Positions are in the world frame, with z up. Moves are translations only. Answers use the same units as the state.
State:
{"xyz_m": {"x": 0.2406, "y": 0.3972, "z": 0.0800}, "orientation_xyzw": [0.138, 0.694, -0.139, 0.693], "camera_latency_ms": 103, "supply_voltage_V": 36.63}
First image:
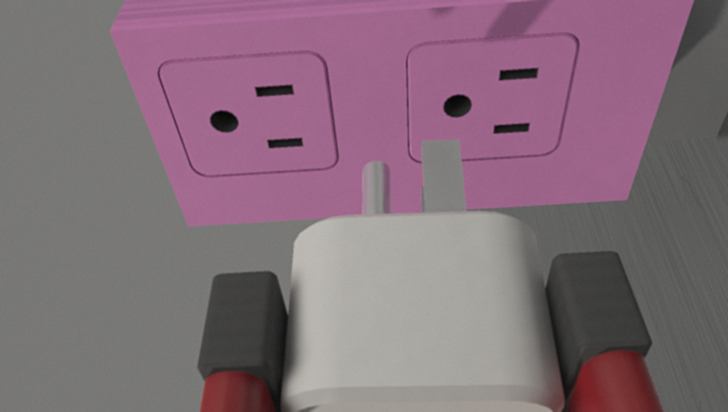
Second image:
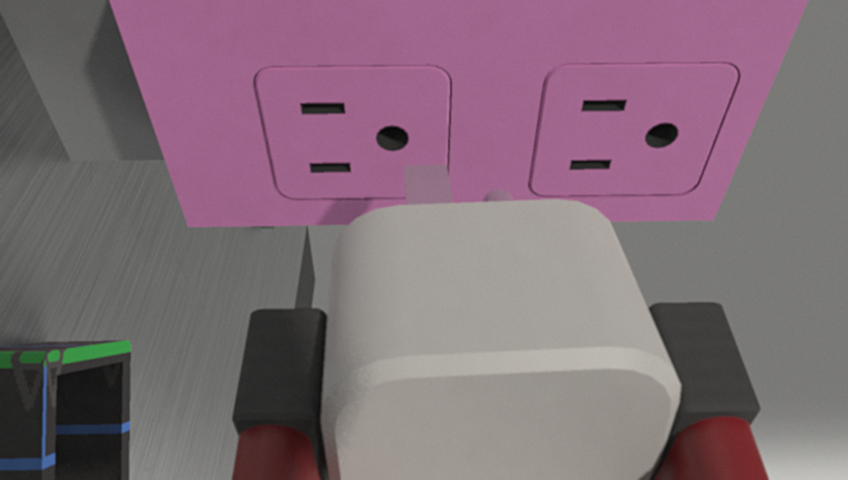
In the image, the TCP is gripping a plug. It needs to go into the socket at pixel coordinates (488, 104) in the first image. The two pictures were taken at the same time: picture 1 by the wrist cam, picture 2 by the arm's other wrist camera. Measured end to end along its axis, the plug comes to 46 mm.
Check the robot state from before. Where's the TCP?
{"x": 0.2406, "y": 0.3972, "z": 0.0800}
